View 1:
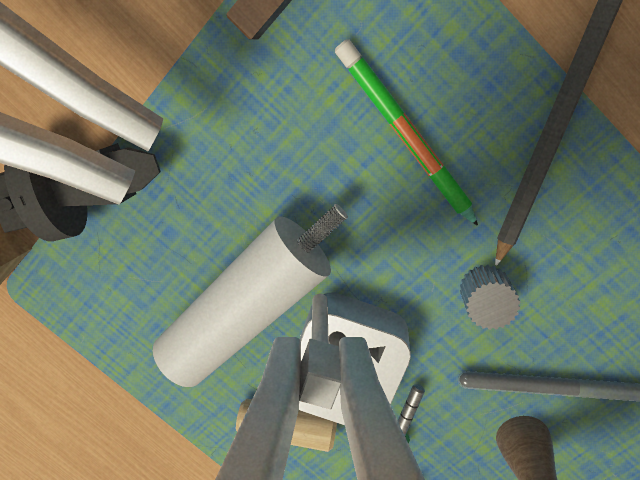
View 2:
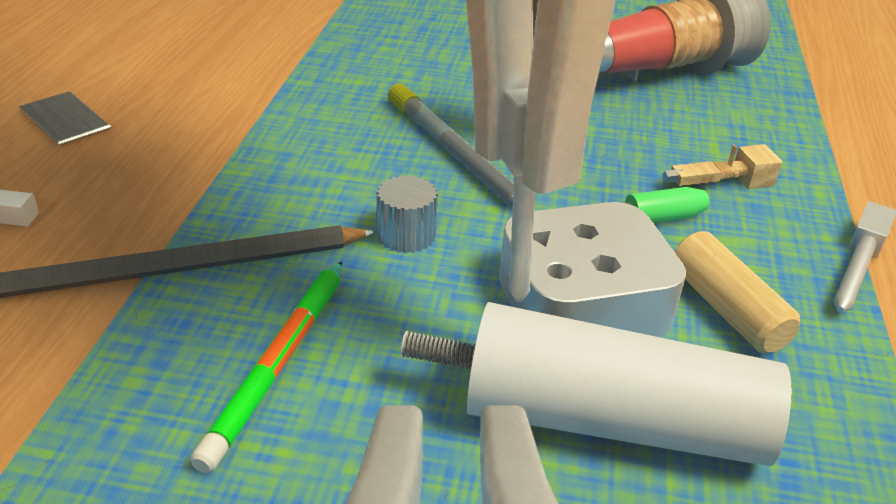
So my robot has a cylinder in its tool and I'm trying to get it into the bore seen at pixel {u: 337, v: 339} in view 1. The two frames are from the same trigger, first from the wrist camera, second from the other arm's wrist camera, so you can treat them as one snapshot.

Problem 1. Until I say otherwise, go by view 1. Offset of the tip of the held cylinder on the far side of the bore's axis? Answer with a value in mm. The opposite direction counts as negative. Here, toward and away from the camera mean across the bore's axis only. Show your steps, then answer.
View 1: tip at (320, 296), bore at (337, 339)
View 2: tip at (518, 299), bore at (559, 270)
Let g be the gap along the axis, d the offset away from view 1's camera, and s the offset to the right in view 1
s ≈ -10.7 mm
In view 1 it looks -16.6 mm out along the axis: 0.5 g + 0.86 d + 0.04 s = -16.6
In view 2 it looks -10.7 mm out along the axis: 0.78 g + 0.35 d + 0.51 s = -10.7
Solving: g = 2.3 mm, d = -20.2 mm
Answer: -20.2

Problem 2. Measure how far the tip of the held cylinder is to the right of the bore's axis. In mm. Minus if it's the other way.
-10.7

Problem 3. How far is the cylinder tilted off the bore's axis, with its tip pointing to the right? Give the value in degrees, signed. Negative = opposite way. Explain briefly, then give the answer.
Tip at (320, 296)
50 mm back along its center line: (320, 362)
If it were straight, that would be at (304, 360)
The difference has a component of 15.4 px to the right
At about 3.01 px/mm, that's 15.4 / 3.01 = 5.1 mm
Its back end leans asin(5.1 / 50) = 6° that way, so its tip points to the left
Answer: -6
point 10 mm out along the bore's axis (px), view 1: (335, 351)
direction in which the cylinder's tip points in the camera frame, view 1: [0.00, -0.34, 0.94]
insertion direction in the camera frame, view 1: [0.10, -0.33, 0.94]
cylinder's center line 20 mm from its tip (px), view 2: (521, 244)
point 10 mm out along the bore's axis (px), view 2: (562, 245)
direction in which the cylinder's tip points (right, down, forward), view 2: [0.00, 0.84, 0.54]
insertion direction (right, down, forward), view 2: [-0.05, 0.79, 0.61]
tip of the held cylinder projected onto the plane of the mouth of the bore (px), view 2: (518, 306)
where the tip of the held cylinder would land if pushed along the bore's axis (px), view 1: (320, 293)

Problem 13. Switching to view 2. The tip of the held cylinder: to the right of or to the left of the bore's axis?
left

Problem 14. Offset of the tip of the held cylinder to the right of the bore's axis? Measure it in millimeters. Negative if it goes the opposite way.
-11.0
